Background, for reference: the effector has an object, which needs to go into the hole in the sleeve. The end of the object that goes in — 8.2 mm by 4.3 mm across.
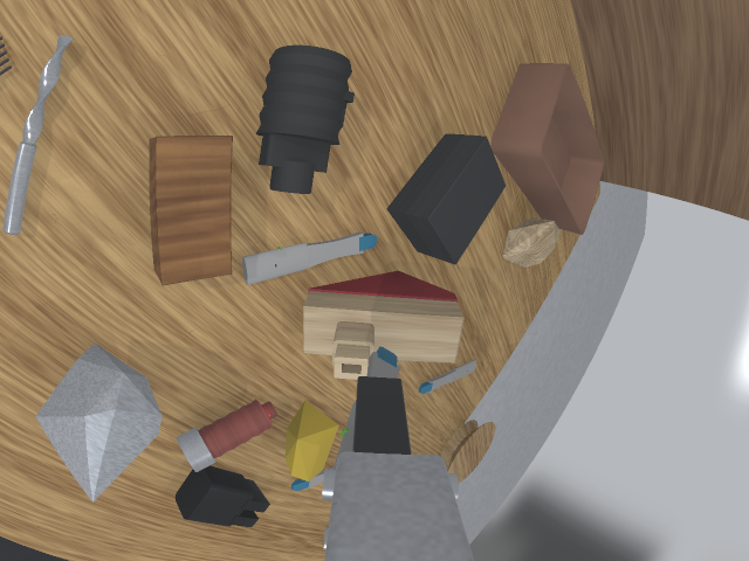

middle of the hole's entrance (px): (351, 368)
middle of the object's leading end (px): (386, 352)
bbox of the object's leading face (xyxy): [379, 347, 393, 357]
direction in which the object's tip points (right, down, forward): [0.10, -0.21, 0.97]
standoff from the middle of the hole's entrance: 6.3 mm
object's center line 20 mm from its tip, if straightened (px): (388, 380)
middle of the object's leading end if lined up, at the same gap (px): (350, 376)
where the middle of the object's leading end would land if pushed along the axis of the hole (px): (386, 344)
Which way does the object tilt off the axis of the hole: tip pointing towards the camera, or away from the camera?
away
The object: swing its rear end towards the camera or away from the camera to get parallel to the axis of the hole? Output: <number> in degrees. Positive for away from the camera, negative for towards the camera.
7
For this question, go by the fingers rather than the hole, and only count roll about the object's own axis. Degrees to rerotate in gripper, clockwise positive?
-25°
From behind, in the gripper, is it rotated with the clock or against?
with
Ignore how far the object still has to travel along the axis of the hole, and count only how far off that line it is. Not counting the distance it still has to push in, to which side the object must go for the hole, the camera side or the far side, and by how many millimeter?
To the far side, 12.5 mm.
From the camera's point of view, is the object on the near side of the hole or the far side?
The near side.
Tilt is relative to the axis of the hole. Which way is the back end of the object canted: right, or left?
It's canted left.
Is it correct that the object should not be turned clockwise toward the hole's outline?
Yes
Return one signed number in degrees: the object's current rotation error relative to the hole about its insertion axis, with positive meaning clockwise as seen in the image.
26
